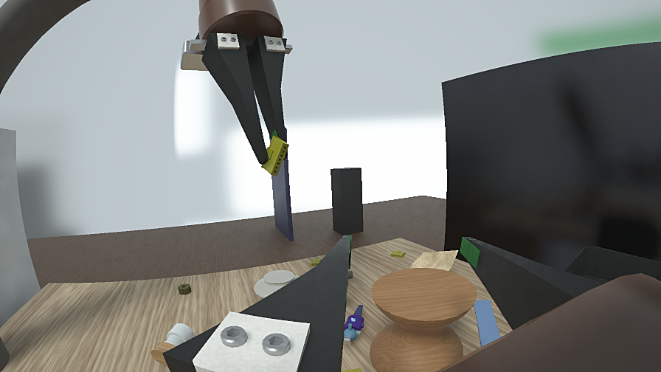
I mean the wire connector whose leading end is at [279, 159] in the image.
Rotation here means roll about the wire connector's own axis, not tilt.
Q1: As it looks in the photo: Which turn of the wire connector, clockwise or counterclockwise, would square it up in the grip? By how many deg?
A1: 22 deg counterclockwise
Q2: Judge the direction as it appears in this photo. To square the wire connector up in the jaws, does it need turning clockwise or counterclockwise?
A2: counterclockwise
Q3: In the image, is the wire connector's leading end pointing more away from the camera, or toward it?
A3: toward
